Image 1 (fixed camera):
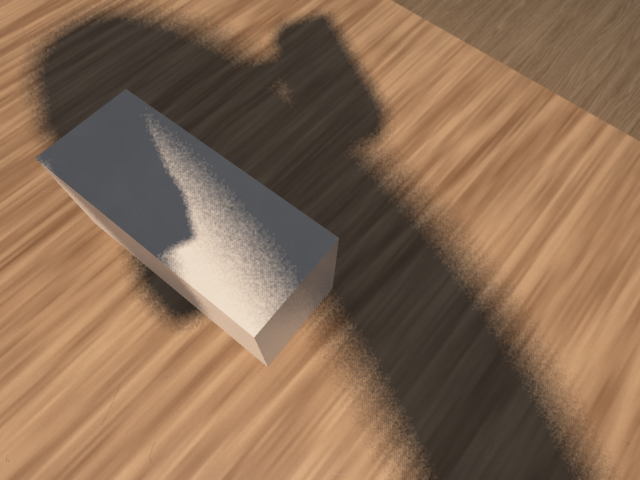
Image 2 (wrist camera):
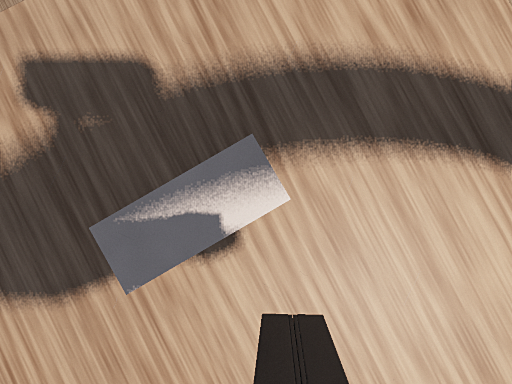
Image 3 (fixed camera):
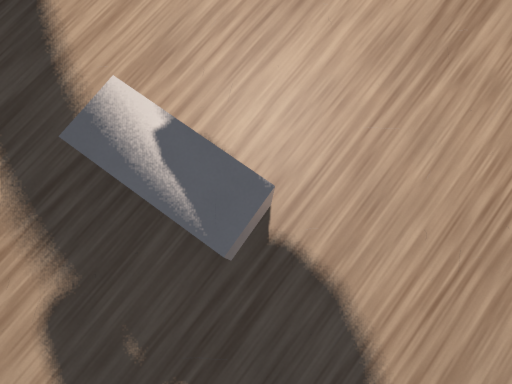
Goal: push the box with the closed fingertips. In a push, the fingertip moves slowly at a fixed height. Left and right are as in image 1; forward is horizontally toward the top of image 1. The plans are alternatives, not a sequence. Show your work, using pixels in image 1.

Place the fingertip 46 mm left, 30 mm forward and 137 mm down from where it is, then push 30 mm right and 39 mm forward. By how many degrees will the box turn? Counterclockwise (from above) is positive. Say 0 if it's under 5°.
Center of mass: (197, 229)
Path: (49, 300) to (144, 213)
Looking along the push, its line passes 30 mm left of the center of mass.
Pushing on the left turns it clockwise.
Answer: -19

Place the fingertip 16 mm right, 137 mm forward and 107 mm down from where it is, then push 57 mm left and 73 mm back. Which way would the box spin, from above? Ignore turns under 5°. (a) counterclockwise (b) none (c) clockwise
Center of mass: (197, 229)
Path: (221, 44) to (46, 183)
Looking along the push, its line passes 47 mm right of the center of mass.
Pushing on the right turns it counterclockwise.
Answer: a

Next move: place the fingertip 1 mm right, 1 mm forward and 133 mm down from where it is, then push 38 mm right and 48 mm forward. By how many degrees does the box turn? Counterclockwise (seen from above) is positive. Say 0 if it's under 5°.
Center of mass: (197, 229)
Path: (157, 375) to (269, 253)
Looking along the push, its line passes 25 mm right of the center of mass.
Pushing on the right turns it counterclockwise.
Answer: 36

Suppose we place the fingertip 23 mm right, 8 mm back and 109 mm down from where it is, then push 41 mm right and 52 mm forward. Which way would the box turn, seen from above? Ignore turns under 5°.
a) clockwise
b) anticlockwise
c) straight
Center of mass: (197, 229)
Path: (200, 394) to (333, 239)
Looking along the push, its line passes 48 mm right of the center of mass.
Pushing on the right turns it counterclockwise.
Answer: b

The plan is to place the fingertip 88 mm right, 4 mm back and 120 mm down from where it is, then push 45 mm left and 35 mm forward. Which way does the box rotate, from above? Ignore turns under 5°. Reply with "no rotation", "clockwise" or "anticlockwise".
Center of mass: (197, 229)
Path: (408, 387) to (276, 286)
The line of the push goes through the center of mass.
That leaves almost no lever to turn it.
Answer: no rotation
